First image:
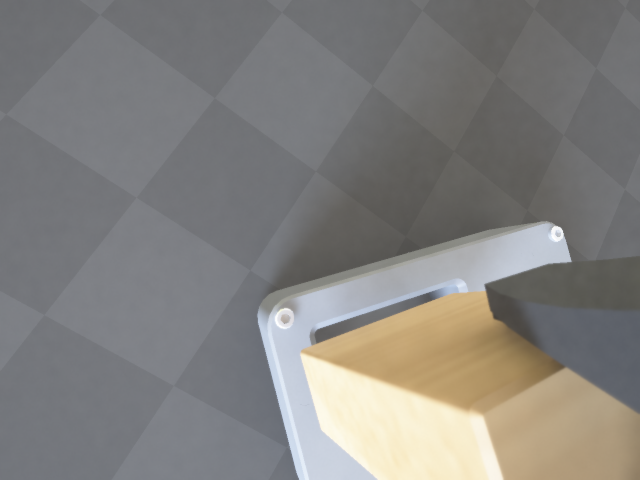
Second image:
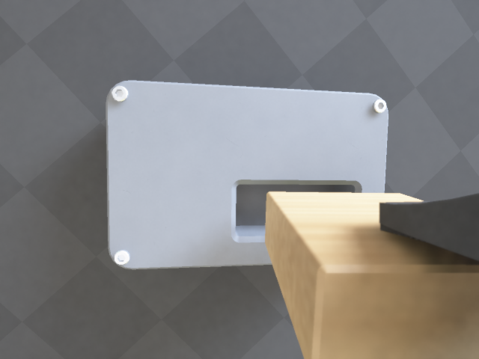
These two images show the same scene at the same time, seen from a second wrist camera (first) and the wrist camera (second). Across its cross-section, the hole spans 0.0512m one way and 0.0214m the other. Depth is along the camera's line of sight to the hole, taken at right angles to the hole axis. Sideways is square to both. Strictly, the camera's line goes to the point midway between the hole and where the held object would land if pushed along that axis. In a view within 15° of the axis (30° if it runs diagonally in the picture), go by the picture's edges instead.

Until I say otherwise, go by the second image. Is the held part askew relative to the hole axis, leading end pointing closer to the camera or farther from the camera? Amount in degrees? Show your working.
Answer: If it were straight, the held part would be seen about 29° from end-on
It's seen about 27° from end-on
Its tail end leans 29 - 27 = 2° closer to the camera, so its leading end points farther from the camera
Answer: farther, 2 deg
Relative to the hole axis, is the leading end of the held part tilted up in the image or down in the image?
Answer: up
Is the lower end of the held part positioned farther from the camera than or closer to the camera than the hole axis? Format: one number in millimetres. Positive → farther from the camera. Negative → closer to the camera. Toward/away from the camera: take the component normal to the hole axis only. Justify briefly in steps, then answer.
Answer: The second image: leading end at (332, 218), hole at (298, 210)
The first image: leading end at (393, 354), hole at (401, 339)
Let g be the gap along the axis, d the offset away from the second image's camera, and s the offset downward in the second image
s ≈ -3.0 mm
In the second image it looks 12.1 mm out along the axis: 0.38 g + 0.92 d + 0.03 s = 12.1
In the first image it looks -0.7 mm out along the axis: 0.5 g - 0.85 d - 0.16 s = -0.7
Solving: g = 11.8 mm, d = 8.4 mm
Answer: +8.4
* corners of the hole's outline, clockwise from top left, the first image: (314, 331), (460, 283), (477, 346), (333, 404)
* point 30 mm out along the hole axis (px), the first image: (465, 363)
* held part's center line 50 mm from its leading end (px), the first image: (580, 393)
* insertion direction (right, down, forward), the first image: [-0.27, 0.08, 0.96]
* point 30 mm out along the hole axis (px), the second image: (333, 229)
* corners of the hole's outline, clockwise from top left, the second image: (236, 184), (357, 185), (355, 235), (236, 237)
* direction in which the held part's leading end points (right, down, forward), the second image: [-0.04, -0.15, 0.99]
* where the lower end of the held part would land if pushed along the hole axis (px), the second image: (318, 212)
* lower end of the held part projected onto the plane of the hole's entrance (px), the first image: (375, 346)
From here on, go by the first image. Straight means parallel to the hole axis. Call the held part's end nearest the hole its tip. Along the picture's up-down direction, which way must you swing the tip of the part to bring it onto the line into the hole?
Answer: Upward
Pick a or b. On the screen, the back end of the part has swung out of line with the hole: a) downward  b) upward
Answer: b
